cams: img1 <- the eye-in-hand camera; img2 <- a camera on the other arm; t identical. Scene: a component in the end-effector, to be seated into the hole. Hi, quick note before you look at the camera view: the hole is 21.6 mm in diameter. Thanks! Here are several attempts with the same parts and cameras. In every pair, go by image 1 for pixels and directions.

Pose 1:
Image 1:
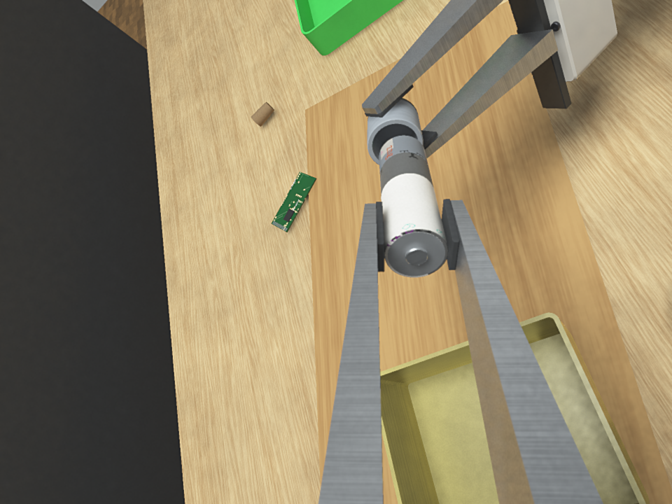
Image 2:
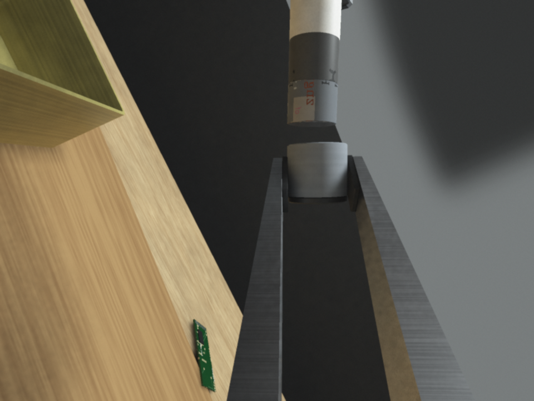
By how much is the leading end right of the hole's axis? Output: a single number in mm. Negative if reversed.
+2.5
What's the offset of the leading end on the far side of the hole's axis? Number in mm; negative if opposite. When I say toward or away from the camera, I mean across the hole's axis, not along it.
+1.6
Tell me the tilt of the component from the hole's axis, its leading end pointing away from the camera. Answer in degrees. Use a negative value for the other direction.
+3
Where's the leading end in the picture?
(402, 156)

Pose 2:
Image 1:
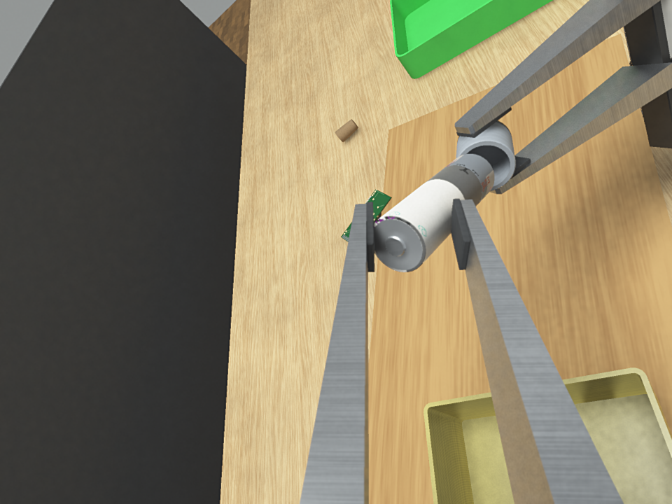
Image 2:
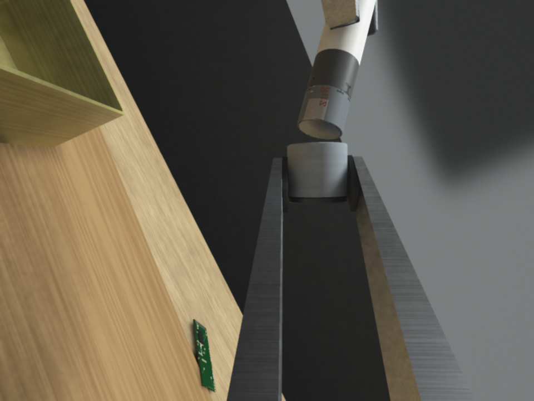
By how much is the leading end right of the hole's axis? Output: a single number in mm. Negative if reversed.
-5.9
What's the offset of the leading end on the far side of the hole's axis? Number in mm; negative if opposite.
+0.5
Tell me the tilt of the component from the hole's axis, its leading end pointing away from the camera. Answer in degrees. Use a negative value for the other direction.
+10
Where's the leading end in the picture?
(471, 176)
